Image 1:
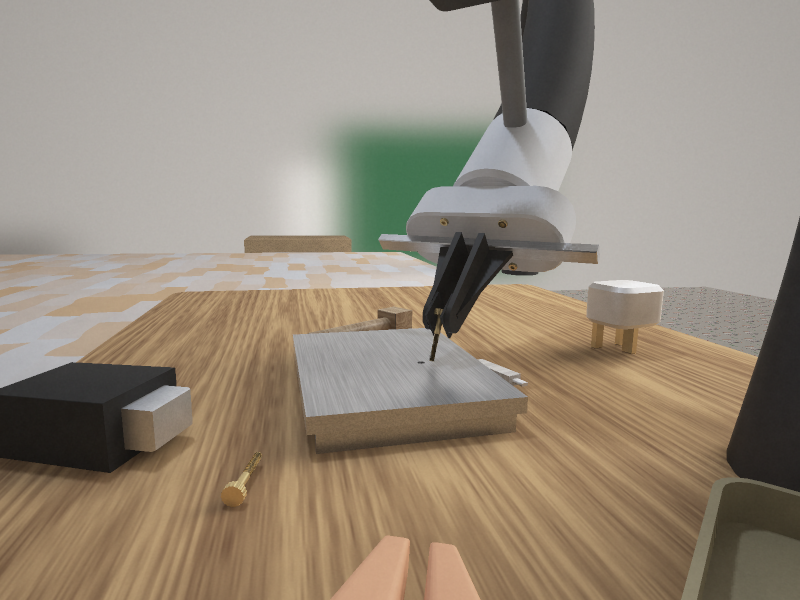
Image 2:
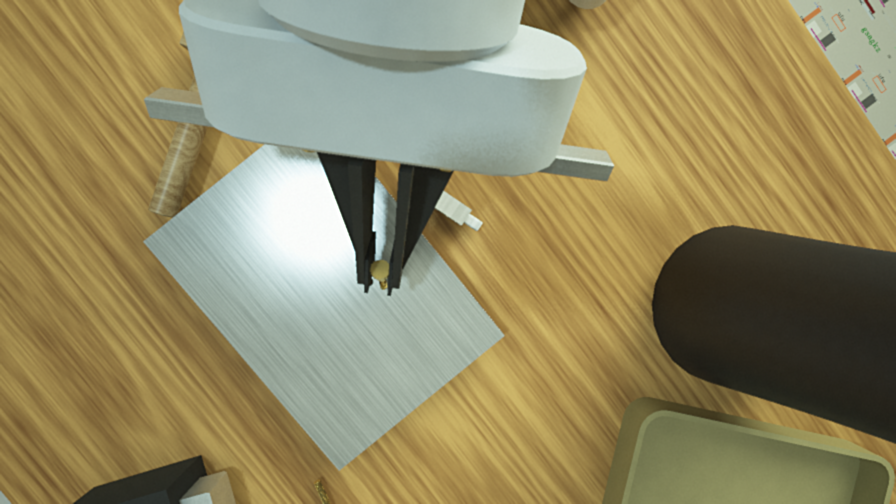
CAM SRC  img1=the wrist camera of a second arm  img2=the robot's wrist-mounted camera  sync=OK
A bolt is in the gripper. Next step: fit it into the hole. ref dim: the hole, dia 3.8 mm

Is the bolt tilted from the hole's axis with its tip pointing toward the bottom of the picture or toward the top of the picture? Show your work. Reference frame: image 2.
Tip at (383, 286)
20 mm back along its center line: (381, 273)
If it were straight, that would be at (377, 293)
The difference has a component of 19.9 px toward the top of the picture
At about 2.73 px/mm, that's 19.9 / 2.73 = 7.3 mm
Its rear end leans asin(7.3 / 20) = 21° that way, so its tip points toward the bottom of the picture
=> down
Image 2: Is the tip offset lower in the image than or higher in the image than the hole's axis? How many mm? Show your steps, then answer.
Tip at (383, 286), hole at (369, 281)
Gap along the axis ≈ 2.1 mm
Pushed straight in, it lands at (384, 285)
Its miss has a component of 4.3 px toward the bottom of the picture
Scale that way ≈ 2.4 px/mm
Offset = 4.3 / 2.4 = 1.8 mm
=> 1.8 mm lower
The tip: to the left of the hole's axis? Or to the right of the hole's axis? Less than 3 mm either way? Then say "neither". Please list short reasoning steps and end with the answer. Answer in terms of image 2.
Tip at (383, 286), hole at (369, 281)
Gap along the axis ≈ 2.1 mm
Pushed straight in, it lands at (384, 285)
Its miss has a component of 15.0 px to the right
Scale that way ≈ 2.42 px/mm
Offset = 15.0 / 2.42 = 6.2 mm
=> right
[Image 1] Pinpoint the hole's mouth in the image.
(421, 362)
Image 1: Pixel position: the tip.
(431, 361)
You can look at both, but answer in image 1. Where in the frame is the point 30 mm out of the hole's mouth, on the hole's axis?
(422, 303)
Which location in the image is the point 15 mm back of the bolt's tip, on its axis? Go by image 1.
(437, 331)
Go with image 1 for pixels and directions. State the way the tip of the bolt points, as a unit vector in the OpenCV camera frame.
[-0.21, 0.97, -0.14]
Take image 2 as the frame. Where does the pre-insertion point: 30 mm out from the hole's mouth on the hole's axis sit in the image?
(357, 292)
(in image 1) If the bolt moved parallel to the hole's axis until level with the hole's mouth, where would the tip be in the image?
(431, 365)
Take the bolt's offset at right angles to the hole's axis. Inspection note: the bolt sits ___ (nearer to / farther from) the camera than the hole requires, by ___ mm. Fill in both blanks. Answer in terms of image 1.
Nearer to, 3.9 mm
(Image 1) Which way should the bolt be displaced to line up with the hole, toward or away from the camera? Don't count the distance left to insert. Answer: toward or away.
away
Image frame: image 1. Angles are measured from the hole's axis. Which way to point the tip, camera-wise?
Away from the camera.
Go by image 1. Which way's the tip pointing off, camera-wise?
Toward the camera.
